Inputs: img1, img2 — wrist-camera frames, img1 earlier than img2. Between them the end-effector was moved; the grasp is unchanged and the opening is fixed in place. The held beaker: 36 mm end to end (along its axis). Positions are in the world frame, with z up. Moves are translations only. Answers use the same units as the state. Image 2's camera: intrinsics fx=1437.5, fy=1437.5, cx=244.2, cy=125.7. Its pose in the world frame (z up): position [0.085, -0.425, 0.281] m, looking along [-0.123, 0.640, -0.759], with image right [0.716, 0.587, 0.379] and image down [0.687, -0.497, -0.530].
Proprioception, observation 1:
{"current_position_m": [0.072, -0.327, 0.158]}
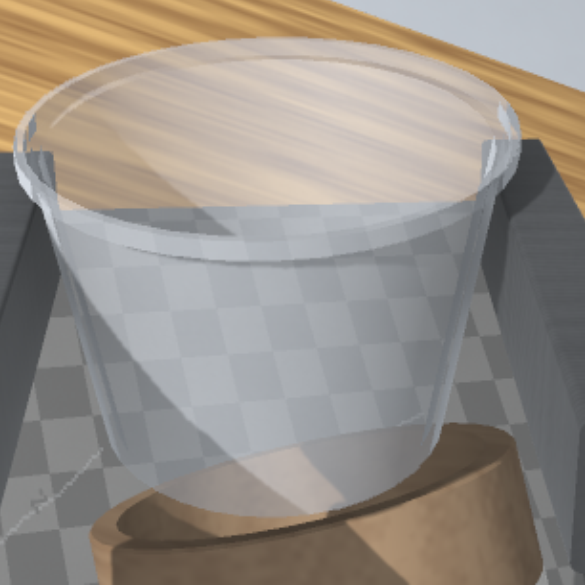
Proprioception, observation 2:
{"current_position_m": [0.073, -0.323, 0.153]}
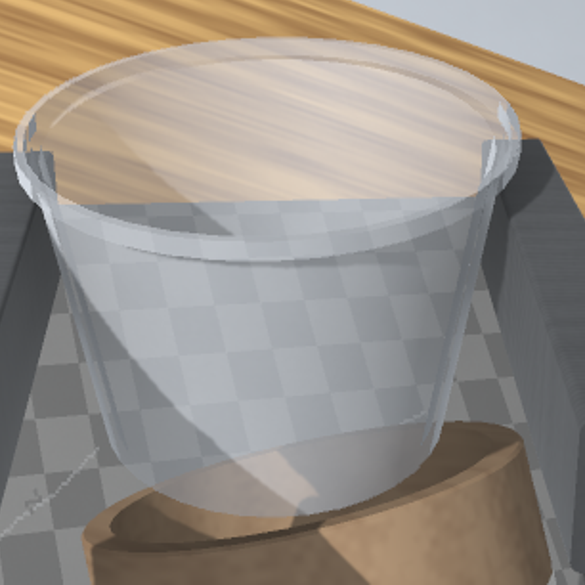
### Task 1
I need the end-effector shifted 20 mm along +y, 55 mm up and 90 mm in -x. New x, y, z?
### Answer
[-0.017, -0.303, 0.208]

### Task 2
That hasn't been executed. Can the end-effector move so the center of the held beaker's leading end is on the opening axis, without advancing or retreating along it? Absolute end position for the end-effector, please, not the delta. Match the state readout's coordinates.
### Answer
[0.073, -0.316, 0.146]

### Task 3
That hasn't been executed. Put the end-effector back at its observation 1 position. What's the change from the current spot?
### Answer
[-0.001, -0.004, 0.005]
